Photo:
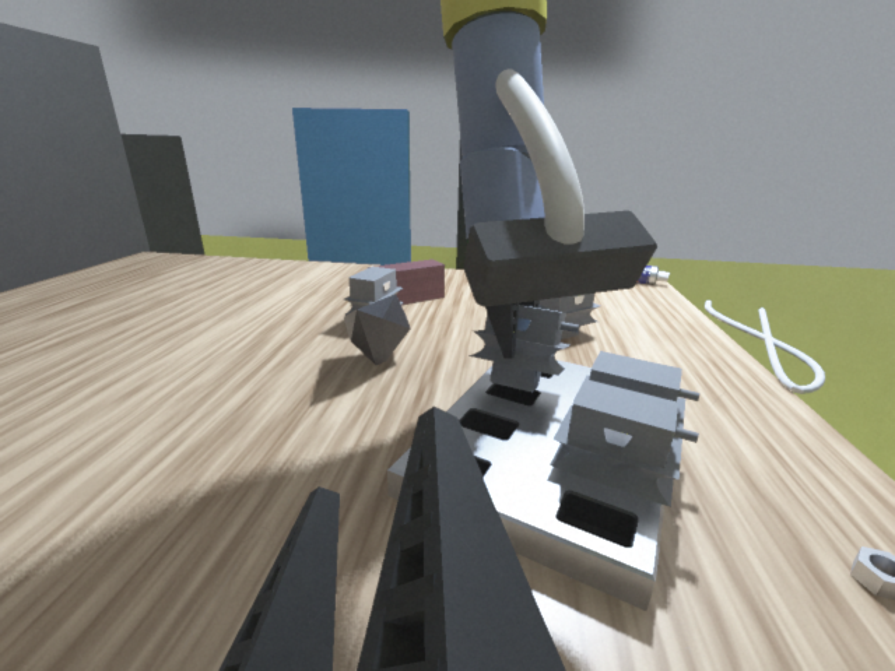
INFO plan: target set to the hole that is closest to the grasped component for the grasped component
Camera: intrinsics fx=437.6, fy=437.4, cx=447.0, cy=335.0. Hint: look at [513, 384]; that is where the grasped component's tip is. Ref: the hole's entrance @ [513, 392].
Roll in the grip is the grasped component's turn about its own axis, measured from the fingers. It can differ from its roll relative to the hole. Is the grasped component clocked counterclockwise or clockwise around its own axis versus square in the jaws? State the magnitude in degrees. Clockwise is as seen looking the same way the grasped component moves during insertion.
Counterclockwise, 5°

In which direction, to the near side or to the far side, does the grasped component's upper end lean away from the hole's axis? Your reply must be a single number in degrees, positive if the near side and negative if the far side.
-18

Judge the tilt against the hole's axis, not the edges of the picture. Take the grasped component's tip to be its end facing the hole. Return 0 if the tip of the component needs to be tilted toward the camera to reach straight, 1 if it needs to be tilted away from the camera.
1

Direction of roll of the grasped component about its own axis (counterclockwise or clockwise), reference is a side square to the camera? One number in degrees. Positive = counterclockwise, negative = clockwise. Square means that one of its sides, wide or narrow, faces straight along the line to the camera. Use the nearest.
-11

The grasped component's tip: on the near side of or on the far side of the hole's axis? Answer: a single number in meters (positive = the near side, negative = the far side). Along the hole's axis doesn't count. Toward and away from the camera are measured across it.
0.002

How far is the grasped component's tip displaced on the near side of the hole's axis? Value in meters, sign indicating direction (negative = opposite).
0.002

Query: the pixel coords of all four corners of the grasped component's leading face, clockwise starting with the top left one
[490, 382], [497, 378], [537, 387], [532, 392]

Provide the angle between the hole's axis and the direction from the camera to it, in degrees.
60°

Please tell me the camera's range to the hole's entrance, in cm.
27.1 cm

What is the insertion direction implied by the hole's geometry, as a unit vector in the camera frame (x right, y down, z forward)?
[-0.02, 0.92, 0.40]

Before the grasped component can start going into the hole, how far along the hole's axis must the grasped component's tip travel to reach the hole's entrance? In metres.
0.006 m

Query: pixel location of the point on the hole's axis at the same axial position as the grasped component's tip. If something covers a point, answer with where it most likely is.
[514, 383]

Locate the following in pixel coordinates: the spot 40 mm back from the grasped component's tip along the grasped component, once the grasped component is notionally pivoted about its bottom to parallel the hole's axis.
[519, 322]

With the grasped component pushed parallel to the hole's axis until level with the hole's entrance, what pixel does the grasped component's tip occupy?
[513, 394]
